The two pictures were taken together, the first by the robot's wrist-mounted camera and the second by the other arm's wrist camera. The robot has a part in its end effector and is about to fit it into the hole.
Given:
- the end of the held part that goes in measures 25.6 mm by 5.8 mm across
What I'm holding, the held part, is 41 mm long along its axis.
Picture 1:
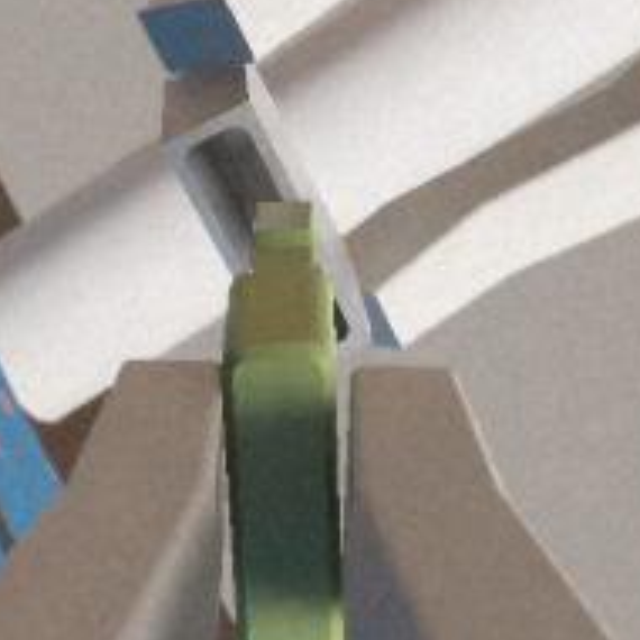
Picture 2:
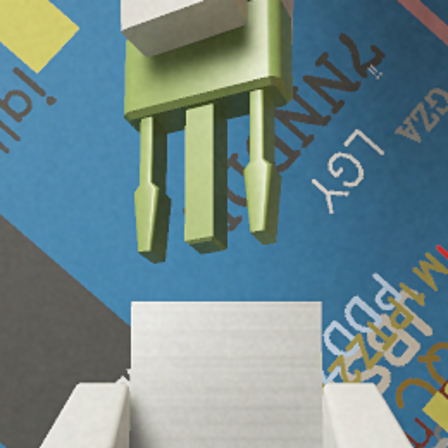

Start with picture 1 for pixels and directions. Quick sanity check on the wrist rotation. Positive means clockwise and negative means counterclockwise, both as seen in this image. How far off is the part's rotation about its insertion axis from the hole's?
24°
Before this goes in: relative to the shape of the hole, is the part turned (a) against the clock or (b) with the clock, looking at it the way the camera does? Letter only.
b
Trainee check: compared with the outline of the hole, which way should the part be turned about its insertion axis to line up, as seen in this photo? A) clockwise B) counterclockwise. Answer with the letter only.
B
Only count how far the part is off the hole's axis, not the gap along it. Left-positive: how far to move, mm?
1.1 mm
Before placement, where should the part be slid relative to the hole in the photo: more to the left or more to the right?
It should be slid more to the left.
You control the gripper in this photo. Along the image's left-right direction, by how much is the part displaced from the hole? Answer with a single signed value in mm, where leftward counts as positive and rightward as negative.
-1.1 mm
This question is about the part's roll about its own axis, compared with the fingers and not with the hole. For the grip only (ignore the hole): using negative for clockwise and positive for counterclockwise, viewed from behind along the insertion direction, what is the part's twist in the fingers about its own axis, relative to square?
4°
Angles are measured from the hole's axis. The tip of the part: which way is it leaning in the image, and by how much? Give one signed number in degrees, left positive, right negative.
-4°
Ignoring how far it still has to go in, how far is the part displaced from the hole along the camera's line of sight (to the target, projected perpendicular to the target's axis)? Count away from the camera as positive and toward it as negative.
+3.1 mm
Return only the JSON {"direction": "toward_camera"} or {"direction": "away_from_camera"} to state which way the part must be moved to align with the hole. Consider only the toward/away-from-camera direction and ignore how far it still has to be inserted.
{"direction": "toward_camera"}
